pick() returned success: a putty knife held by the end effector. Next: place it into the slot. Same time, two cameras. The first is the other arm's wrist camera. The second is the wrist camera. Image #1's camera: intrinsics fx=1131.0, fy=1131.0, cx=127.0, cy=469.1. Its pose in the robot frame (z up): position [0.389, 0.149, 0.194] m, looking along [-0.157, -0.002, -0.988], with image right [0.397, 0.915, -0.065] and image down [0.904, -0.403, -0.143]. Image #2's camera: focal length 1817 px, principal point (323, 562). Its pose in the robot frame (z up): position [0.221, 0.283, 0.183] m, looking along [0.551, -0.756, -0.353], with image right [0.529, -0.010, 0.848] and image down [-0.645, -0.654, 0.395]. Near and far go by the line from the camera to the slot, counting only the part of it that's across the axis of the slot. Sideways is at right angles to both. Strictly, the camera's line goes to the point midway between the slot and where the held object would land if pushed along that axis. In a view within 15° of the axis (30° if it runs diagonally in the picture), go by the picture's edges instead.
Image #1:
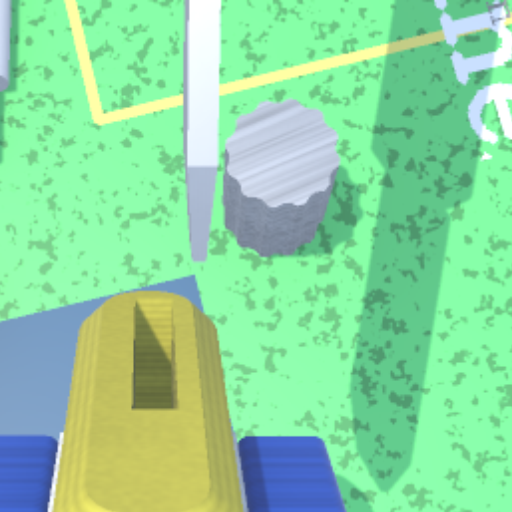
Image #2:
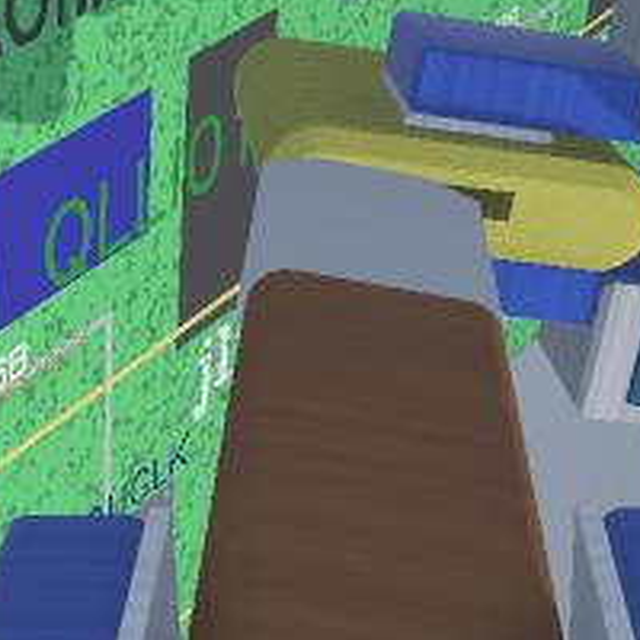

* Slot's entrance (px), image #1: (154, 347)
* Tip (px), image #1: (197, 249)
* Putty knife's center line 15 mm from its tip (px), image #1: (199, 63)
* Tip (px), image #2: (369, 171)
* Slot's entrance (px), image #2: (408, 194)
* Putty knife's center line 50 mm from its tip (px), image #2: (371, 333)
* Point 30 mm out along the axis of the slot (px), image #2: (457, 284)
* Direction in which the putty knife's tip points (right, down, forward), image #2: [0.02, -0.46, 0.89]
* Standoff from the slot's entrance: 0.0065 m
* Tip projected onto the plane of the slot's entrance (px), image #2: (361, 155)
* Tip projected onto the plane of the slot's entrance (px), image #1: (195, 320)
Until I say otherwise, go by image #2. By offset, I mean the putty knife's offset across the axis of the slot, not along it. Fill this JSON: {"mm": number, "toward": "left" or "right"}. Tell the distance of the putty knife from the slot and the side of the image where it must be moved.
{"mm": 2.8, "toward": "right"}
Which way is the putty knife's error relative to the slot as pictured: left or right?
Left
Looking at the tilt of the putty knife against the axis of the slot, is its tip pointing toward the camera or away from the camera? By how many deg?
Away, 4.6°
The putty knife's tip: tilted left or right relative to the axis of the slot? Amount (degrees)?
Right, 6.5°
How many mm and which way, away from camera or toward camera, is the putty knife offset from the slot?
6.6 mm toward the camera.
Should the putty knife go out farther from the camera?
Yes
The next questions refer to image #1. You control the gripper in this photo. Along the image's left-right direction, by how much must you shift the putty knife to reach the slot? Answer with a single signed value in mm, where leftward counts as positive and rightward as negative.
+3.5 mm
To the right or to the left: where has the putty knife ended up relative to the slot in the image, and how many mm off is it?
To the right, 3.5 mm
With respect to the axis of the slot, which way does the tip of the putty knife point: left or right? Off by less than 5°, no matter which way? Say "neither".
neither
